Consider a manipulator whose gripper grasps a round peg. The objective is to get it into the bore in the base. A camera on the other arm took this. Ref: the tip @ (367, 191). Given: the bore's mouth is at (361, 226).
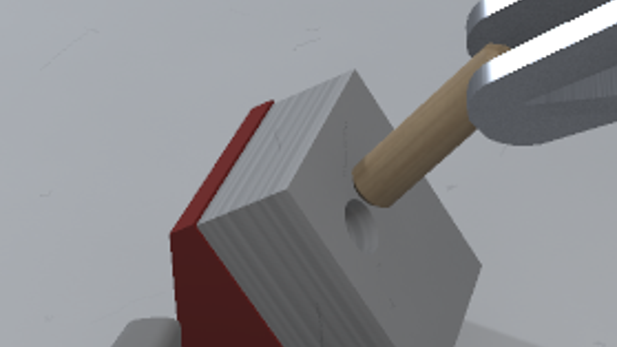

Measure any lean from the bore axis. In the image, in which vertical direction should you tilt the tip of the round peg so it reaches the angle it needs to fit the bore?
Up

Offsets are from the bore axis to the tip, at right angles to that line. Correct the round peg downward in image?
Yes

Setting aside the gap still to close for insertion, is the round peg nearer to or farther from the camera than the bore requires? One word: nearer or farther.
farther

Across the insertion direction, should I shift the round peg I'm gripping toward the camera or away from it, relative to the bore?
I should shift it toward the camera.

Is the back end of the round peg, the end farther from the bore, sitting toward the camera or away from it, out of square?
Toward the camera

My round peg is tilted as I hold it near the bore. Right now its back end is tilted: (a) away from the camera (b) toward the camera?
b
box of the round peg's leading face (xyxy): [353, 176, 381, 206]
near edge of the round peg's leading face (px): (358, 194)
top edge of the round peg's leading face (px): (356, 176)
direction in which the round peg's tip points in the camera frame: [-0.67, 0.61, 0.43]
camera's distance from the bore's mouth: 21.6 cm

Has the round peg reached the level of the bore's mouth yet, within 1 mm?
yes
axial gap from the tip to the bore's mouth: 1 mm
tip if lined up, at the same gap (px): (367, 224)
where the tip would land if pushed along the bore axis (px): (361, 193)
